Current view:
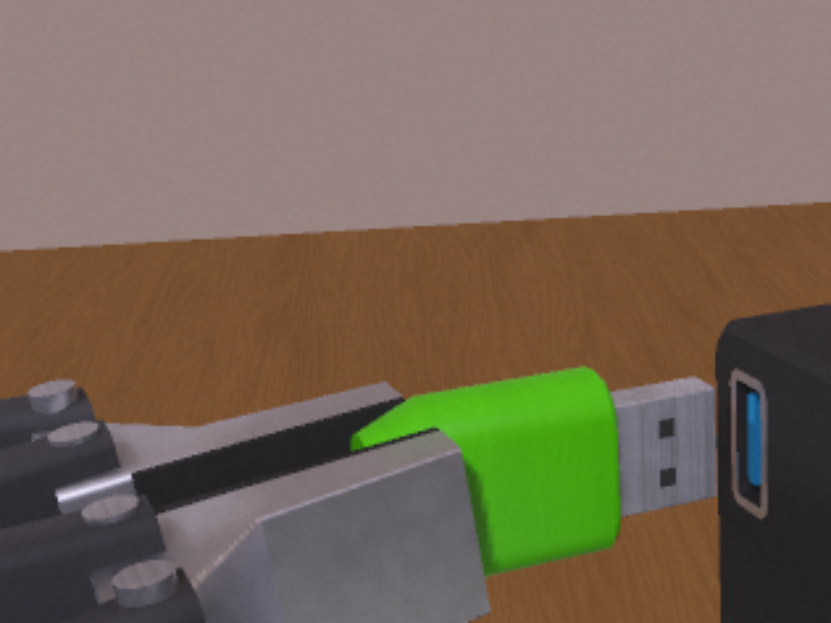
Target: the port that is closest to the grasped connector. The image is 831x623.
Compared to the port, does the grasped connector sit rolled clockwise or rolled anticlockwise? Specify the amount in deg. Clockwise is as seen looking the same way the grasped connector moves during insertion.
0 deg

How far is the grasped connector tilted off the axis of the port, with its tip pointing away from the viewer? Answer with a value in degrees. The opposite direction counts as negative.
0

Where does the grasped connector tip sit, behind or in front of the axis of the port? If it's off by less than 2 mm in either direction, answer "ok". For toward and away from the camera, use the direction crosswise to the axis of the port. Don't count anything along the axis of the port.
behind

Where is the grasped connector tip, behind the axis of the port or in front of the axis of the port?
behind

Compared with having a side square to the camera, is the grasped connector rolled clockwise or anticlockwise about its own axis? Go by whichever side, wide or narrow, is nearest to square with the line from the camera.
clockwise

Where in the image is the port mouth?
(748, 443)

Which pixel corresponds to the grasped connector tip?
(706, 436)

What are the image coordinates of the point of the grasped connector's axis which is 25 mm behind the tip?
(478, 481)

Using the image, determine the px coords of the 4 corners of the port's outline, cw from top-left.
(735, 378), (760, 392), (762, 509), (737, 493)

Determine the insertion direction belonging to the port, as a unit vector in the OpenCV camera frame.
[0.89, -0.16, 0.43]

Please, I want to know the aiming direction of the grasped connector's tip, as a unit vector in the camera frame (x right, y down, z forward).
[0.89, -0.16, 0.43]

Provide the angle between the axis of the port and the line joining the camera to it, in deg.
63 deg

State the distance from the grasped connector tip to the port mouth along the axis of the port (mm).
3.2 mm

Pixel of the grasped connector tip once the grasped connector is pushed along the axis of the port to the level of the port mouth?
(734, 431)
